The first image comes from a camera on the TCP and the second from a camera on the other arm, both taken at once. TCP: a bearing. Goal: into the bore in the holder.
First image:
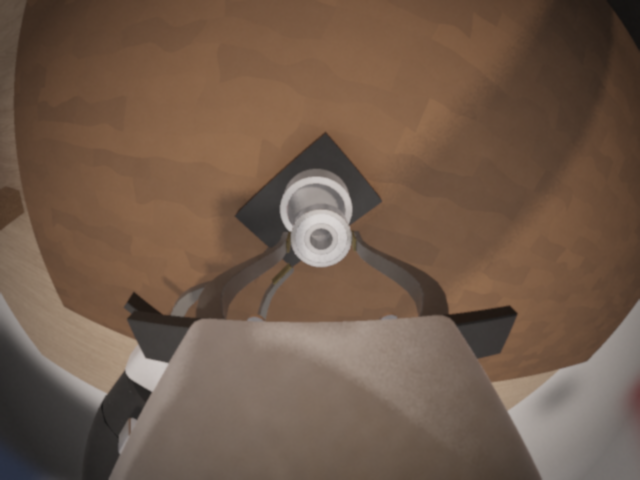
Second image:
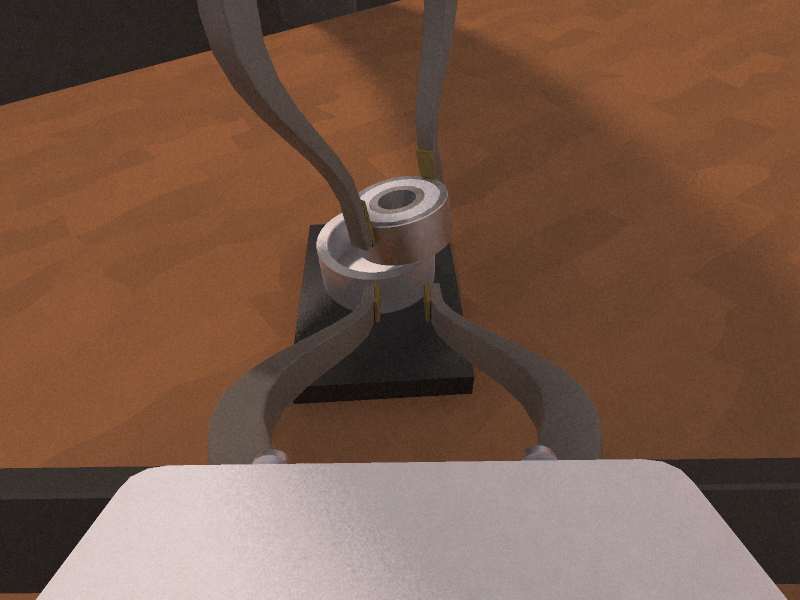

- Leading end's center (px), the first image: (321, 230)
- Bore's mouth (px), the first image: (316, 211)
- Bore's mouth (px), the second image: (375, 238)
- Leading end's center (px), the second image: (404, 236)
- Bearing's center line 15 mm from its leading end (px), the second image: (397, 201)
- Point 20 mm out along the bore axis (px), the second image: (372, 195)
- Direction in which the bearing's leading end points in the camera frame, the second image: [0.19, 0.76, 0.62]
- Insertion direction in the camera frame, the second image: [0.04, 0.70, 0.72]
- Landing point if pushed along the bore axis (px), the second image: (405, 246)
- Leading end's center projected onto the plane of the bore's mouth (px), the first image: (321, 227)
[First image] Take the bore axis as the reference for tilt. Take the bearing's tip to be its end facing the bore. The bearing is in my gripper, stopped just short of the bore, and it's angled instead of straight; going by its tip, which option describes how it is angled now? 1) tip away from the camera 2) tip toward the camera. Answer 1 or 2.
1
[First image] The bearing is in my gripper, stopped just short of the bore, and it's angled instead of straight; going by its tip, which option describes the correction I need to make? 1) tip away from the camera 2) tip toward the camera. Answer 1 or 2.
2
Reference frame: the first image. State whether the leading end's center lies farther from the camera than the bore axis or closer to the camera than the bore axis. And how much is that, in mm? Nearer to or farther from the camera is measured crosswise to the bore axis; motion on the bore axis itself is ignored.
Farther, 12.0 mm
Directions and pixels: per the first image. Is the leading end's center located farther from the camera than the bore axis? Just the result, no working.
Yes
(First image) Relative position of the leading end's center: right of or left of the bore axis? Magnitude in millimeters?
Right, 3.3 mm
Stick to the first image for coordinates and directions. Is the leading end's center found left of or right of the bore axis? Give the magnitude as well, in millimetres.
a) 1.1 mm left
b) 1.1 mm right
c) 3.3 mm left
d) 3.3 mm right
d
